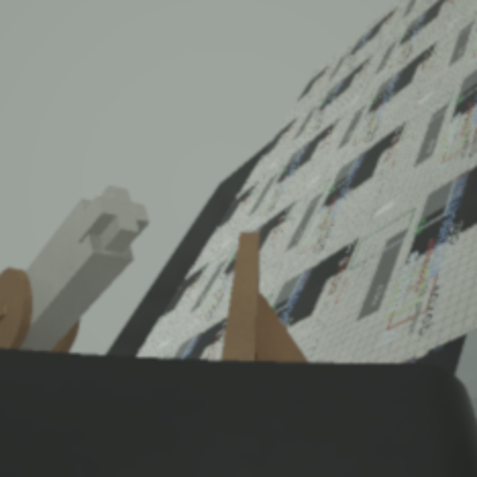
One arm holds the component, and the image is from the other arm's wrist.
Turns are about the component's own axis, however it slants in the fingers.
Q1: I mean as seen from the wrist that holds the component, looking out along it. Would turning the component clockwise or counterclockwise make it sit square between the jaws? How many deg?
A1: counterclockwise, 1 deg

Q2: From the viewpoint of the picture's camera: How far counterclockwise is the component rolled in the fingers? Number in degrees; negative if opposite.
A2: 1
